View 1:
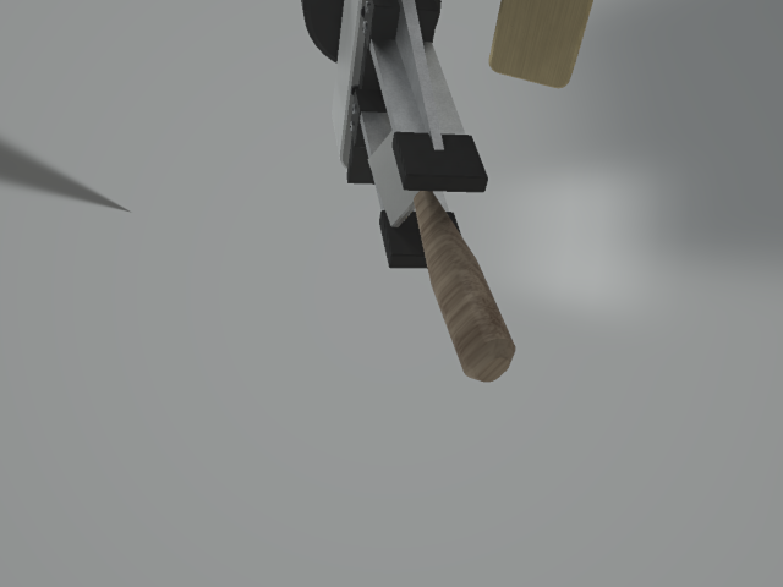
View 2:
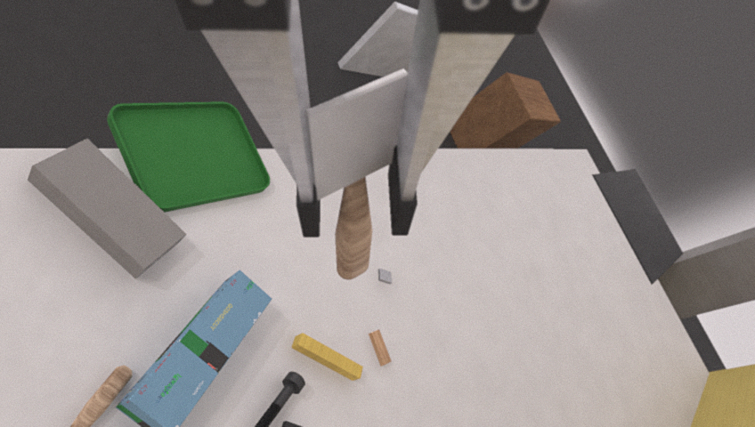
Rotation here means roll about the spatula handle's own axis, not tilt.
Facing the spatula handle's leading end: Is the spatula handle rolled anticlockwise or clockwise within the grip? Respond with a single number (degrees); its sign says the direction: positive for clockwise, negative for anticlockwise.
30

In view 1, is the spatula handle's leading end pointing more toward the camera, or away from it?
Toward

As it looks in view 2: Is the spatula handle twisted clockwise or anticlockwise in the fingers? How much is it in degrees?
Anticlockwise, 30 degrees

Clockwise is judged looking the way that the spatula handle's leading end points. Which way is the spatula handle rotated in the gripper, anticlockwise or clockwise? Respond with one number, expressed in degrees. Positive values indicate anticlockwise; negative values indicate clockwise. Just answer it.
30

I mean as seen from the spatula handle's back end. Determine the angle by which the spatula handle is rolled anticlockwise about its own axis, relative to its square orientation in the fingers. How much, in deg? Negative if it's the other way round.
30
